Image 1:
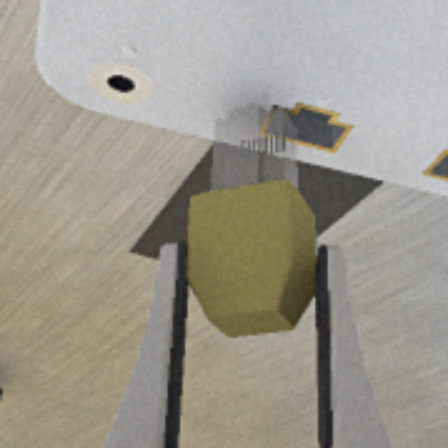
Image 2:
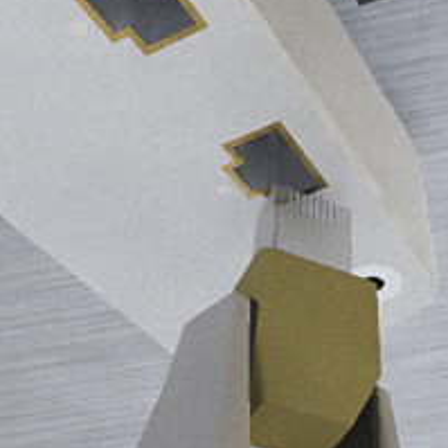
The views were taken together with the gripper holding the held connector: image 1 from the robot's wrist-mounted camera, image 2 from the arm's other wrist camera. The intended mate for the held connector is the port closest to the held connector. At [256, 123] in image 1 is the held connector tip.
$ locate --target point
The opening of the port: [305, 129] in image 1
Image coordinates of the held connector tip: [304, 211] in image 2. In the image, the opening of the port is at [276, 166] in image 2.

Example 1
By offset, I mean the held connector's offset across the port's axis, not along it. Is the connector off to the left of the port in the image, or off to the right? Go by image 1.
It's off to the left.
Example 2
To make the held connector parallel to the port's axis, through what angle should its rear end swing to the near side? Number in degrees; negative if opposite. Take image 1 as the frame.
1
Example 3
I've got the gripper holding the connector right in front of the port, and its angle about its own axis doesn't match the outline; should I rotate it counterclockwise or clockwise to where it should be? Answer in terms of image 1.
Rotate it 36° clockwise.
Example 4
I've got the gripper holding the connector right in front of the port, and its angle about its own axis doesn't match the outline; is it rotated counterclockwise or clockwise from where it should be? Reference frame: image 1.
It's rotated 36° counterclockwise from where it should be.
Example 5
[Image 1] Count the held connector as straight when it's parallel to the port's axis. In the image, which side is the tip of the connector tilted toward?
Left
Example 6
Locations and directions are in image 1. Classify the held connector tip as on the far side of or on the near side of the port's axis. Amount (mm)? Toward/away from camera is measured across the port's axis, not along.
2.5 mm to the near side
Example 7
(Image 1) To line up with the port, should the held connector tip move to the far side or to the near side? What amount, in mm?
2.5 mm to the far side
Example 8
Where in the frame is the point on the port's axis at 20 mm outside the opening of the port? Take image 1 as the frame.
[297, 237]
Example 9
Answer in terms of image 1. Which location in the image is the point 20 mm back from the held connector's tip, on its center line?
[253, 235]
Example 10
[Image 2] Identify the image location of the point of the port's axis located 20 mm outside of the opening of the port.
[271, 286]
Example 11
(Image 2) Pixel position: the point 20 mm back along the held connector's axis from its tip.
[297, 326]
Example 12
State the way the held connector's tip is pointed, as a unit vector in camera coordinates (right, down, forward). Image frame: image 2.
[0.00, -0.60, 0.80]
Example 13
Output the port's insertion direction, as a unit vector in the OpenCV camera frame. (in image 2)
[-0.04, -0.66, 0.75]
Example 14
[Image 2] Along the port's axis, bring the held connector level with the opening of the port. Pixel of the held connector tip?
[304, 204]
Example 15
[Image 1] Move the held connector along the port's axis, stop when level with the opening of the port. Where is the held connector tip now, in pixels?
[257, 116]
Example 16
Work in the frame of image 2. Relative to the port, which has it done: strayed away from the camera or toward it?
away
